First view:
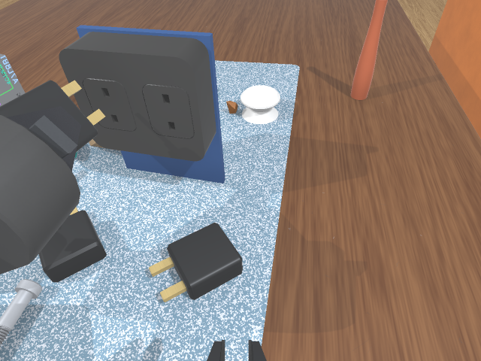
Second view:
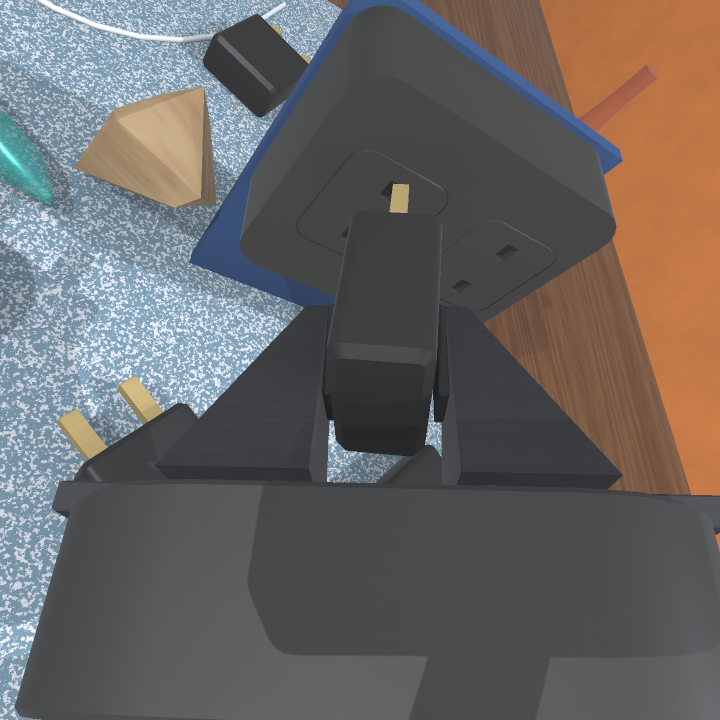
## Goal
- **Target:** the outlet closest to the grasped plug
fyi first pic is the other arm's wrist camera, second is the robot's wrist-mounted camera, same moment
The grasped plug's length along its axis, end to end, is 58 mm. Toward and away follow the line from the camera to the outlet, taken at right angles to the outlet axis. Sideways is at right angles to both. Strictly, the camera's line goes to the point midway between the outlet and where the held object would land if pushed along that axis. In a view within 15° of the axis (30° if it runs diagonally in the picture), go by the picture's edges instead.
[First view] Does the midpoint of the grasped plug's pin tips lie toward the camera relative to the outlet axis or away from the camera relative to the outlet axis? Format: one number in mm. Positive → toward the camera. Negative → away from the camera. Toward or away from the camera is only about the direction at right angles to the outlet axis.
+9.5
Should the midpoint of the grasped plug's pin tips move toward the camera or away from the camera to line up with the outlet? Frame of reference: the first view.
away
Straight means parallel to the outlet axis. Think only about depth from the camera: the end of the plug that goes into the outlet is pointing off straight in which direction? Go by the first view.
Toward the camera
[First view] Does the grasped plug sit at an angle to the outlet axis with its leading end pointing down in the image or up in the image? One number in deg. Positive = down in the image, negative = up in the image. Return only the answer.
+7
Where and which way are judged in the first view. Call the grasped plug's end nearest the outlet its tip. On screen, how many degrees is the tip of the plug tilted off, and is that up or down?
7°, down
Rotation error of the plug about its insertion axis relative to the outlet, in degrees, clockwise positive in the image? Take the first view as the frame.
-35
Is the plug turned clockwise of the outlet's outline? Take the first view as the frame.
No.
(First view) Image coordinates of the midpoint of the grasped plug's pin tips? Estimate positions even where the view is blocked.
(89, 99)
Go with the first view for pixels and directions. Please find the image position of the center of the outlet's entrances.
(110, 106)
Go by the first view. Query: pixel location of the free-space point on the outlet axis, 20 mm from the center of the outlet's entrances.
(95, 121)
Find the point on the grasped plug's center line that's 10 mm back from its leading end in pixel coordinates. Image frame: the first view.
(78, 106)
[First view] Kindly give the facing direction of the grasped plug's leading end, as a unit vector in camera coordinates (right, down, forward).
[0.38, -0.61, 0.70]
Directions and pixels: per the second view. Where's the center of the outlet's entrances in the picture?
(369, 214)
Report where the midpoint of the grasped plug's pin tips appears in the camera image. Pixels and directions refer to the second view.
(399, 227)
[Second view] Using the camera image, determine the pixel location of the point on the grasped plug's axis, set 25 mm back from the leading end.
(392, 295)
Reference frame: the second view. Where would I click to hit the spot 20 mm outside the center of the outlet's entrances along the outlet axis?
(367, 266)
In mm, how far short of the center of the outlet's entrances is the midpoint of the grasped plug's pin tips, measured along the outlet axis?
17.1 mm
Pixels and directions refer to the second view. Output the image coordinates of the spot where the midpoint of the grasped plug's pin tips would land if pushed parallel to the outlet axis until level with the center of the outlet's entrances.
(399, 182)
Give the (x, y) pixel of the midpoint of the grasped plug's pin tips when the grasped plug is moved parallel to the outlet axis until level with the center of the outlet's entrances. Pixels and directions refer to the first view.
(103, 86)
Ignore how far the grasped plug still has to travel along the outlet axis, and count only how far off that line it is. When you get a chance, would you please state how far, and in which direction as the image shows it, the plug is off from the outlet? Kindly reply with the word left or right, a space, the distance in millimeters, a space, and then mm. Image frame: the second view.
right 8.5 mm
